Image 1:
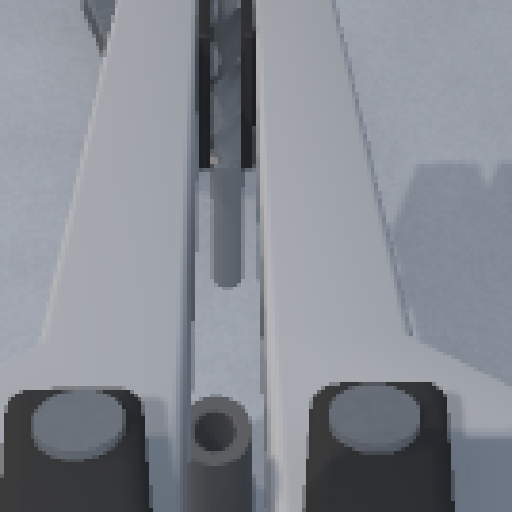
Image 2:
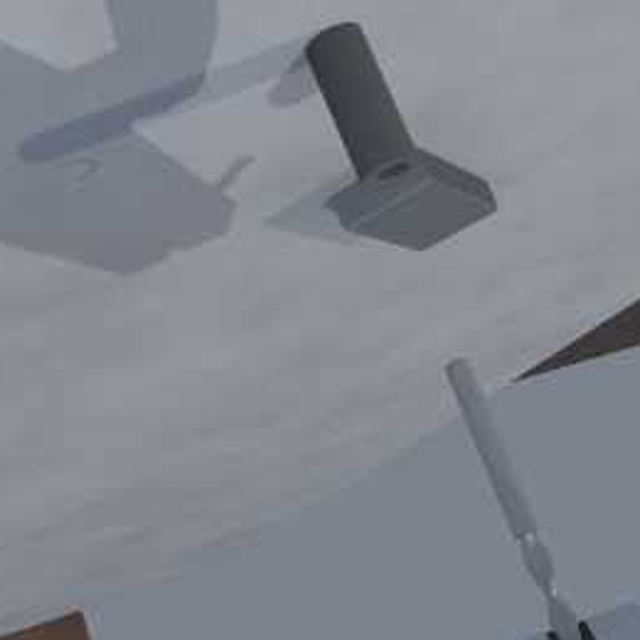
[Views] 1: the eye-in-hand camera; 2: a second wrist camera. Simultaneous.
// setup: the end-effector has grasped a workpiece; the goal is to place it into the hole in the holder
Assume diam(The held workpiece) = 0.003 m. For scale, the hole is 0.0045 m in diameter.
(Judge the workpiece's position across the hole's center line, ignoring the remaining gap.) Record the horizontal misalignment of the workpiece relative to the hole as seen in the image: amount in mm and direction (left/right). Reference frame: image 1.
2.0 mm right
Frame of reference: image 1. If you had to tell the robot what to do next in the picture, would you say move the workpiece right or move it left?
I'd say move it left.
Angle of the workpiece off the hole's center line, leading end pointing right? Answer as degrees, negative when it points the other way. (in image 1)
-1
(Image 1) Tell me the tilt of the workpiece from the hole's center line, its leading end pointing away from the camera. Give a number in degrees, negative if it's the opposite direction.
4
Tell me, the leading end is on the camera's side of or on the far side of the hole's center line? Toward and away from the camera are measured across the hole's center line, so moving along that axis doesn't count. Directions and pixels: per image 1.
far side
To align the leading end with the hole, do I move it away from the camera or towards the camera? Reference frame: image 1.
towards
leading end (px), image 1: x=227, y=276
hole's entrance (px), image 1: x=215, y=430
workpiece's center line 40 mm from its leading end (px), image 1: x=226, y=35
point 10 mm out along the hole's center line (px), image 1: x=212, y=381
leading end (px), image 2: x=455, y=362
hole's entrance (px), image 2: x=391, y=173
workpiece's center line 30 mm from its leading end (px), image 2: x=554, y=601
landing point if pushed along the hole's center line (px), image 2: x=379, y=188
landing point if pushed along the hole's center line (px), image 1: x=232, y=402
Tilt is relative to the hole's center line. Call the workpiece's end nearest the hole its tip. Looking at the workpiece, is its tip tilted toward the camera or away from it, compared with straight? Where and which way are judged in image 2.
away
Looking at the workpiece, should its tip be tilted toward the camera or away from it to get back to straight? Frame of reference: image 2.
toward
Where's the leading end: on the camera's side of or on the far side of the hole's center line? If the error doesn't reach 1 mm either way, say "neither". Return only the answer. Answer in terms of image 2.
far side
